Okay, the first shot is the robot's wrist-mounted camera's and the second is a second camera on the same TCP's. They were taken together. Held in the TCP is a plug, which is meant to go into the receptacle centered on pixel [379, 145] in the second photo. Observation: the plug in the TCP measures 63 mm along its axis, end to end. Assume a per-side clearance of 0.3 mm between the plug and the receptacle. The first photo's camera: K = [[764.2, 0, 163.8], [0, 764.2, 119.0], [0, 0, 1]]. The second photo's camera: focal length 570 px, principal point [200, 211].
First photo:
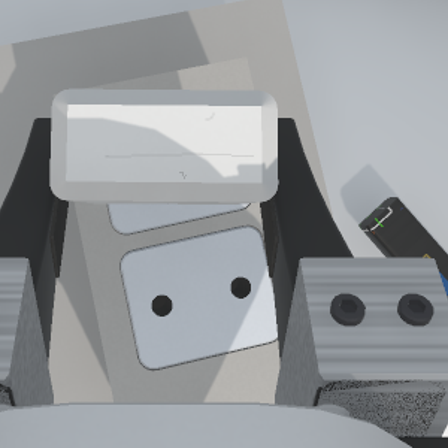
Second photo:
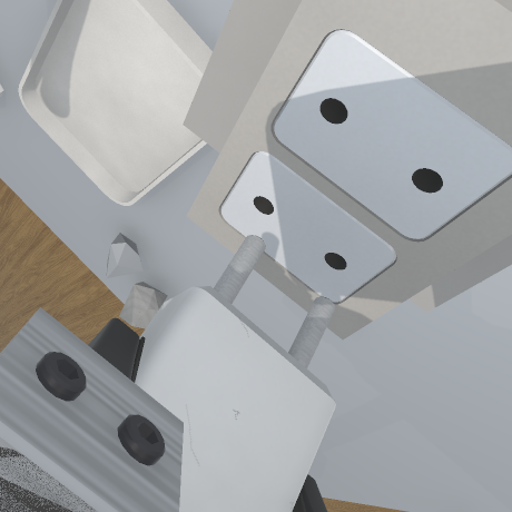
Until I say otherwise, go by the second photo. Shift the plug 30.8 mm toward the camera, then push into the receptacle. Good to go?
No. Tilt the plug's back end 5° left, pivoting on its tip. Turn it 13° counterclockwise, as seen from its back end. Then make that move, and push it straight in.

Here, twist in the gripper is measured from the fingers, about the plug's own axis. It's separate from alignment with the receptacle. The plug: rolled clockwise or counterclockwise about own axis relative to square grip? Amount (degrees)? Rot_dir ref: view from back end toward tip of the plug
0°
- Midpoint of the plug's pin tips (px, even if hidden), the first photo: [164, 168]
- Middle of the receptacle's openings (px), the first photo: [201, 296]
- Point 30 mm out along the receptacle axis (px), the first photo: [221, 311]
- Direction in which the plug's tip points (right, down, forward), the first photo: [0.00, 0.12, 0.99]
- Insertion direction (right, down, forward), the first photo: [-0.08, 0.13, 0.99]
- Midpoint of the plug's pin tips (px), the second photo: [291, 272]
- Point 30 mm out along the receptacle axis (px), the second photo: [295, 267]
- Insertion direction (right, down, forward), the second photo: [0.56, -0.62, 0.56]
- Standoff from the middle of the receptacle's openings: 9.7 mm
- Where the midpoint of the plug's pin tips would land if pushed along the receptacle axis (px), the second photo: [313, 240]
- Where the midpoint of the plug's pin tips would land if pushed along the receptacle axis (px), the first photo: [160, 171]

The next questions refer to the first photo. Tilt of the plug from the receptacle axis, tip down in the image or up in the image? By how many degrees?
Up, 1°

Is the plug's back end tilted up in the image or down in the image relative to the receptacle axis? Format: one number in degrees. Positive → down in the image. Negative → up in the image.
1

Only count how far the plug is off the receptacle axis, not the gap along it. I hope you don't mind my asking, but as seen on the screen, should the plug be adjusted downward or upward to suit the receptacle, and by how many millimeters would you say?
Downward, 29.3 mm

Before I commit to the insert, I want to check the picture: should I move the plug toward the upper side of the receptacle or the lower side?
Move it toward the lower side in the picture.
